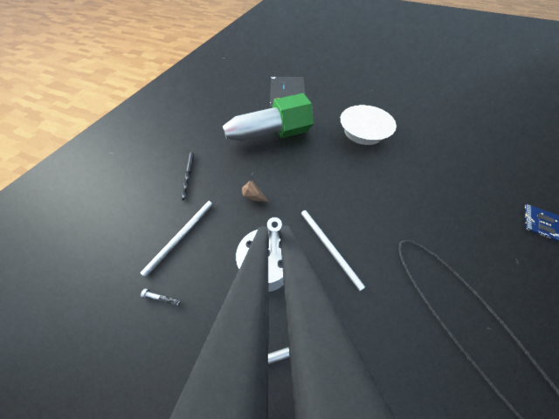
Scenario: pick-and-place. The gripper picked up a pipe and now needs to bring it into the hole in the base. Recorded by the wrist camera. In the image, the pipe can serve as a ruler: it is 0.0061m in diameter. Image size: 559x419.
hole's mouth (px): (265, 253)
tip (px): (273, 249)
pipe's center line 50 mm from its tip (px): (274, 239)
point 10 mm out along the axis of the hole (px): (265, 248)
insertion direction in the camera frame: [0.00, 0.54, 0.84]
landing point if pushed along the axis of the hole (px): (274, 250)
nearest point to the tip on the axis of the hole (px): (265, 251)
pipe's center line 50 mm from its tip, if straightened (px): (272, 217)
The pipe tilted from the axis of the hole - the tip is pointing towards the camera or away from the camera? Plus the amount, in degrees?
away, 16 degrees
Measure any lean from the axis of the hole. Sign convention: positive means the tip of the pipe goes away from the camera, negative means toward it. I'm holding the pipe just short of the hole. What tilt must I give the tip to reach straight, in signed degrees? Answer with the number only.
-16
